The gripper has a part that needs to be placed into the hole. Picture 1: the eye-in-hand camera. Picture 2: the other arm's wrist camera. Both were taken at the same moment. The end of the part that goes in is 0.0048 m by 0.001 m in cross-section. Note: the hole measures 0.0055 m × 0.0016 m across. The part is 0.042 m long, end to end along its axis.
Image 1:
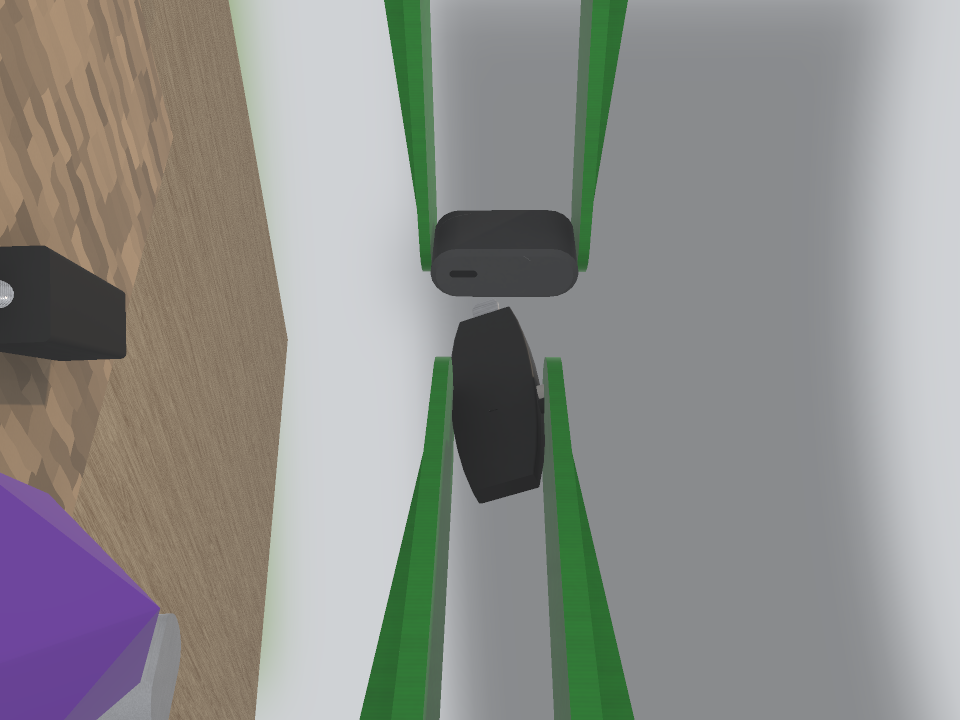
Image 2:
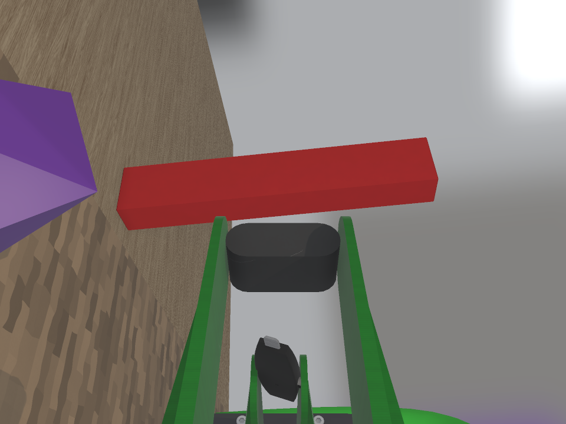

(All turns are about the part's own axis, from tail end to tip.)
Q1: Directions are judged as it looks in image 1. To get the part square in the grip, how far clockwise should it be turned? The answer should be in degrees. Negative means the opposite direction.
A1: +19.3

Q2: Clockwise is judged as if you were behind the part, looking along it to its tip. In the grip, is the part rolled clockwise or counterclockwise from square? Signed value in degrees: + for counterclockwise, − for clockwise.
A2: +19.3

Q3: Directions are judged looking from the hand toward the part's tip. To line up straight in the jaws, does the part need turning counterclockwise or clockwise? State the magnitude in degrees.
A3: 19.3° clockwise
